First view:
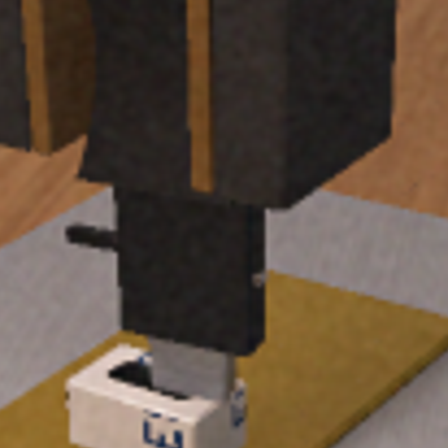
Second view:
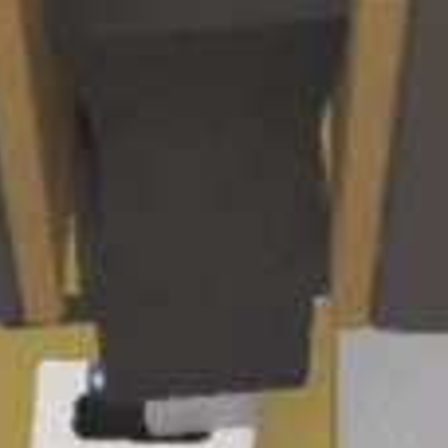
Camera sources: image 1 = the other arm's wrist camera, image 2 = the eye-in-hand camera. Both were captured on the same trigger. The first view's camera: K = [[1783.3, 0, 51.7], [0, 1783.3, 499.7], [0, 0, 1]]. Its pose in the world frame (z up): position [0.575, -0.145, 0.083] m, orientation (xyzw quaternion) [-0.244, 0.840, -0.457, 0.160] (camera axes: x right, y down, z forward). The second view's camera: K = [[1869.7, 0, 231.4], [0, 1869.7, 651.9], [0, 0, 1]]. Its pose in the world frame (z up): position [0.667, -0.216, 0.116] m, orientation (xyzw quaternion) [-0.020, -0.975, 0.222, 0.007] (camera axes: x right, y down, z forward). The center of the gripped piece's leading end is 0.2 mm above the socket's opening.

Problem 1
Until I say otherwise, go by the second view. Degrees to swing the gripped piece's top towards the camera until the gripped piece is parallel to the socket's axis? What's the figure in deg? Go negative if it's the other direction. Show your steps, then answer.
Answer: Bottom at (205,416)
30 mm back along its center line: (201,186)
If it were straight, that would be at (201,174)
The difference has a component of 11.8 px nearer to the camera
At about 11.66 px/mm, that's 11.8 / 11.66 = 1.0 mm
Its top leans asin(1.0 / 30) = 2° that way, so its bottom points further from the camera
Answer: -2
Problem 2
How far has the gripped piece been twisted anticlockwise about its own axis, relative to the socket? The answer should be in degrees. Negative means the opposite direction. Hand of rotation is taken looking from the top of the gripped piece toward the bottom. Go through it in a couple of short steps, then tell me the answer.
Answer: Across its bottom, its midline runs from (148,420) to (261,411)
Matched to the socket, that would run from (148,414) to (261,417)
So it's rolled about 7° anticlockwise
Answer: 7
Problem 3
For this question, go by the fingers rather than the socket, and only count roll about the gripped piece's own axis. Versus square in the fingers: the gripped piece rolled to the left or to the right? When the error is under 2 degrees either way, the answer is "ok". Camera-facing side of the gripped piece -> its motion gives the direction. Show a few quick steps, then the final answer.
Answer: Across its bottom, its midline runs from (148,420) to (261,411)
Square in the fingers, that would run from (148,414) to (261,417)
So it's rolled about 7° to the right
Answer: Right
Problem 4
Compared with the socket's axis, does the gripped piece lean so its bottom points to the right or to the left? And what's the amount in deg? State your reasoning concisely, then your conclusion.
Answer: Bottom at (205,416)
30 mm back along its center line: (201,186)
If it were straight, that would be at (201,174)
The difference has a component of 0.7 px to the left
At about 14.72 px/mm, that's 0.7 / 14.72 = 0.0 mm
Its top leans asin(0.0 / 30) = 0° that way
Answer: 0 degrees
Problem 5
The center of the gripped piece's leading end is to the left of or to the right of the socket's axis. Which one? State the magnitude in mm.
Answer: Right, 5.1 mm
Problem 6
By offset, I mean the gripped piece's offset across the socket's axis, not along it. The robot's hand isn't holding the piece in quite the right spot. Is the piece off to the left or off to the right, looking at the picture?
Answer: It's off to the right.
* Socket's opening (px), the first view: (156,380)
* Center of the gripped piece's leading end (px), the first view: (193,389)
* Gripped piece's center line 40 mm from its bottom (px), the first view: (184,49)
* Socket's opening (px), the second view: (143,416)
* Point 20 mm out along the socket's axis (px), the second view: (133,266)
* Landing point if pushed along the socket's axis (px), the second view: (205,417)
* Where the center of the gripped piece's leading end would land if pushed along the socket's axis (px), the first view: (193,391)
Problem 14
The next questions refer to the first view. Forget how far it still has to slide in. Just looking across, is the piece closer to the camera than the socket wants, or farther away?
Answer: closer
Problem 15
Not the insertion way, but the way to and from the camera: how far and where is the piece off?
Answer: 2.8 mm too close to the camera
